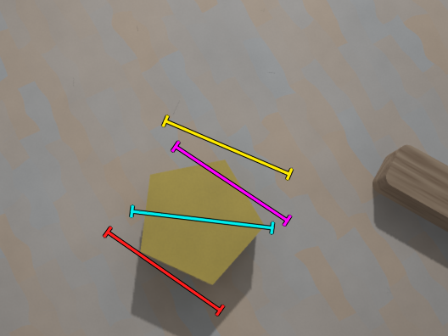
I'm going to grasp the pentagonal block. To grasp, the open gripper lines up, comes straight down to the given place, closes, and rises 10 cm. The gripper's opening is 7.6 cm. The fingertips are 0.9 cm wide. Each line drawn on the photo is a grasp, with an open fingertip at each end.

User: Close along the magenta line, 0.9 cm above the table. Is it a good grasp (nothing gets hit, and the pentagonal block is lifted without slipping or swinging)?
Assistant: No.
